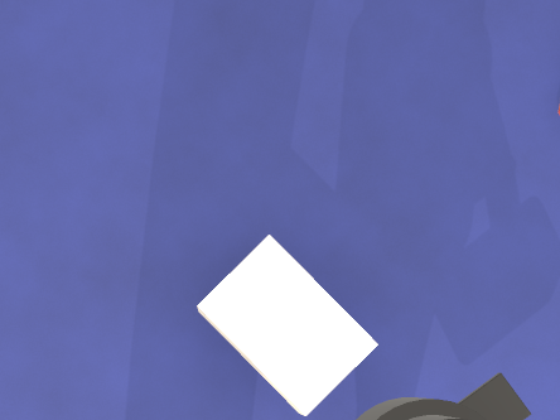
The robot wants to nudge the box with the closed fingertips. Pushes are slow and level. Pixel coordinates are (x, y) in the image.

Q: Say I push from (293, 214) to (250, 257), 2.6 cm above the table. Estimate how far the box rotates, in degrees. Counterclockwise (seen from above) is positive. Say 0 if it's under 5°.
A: 25
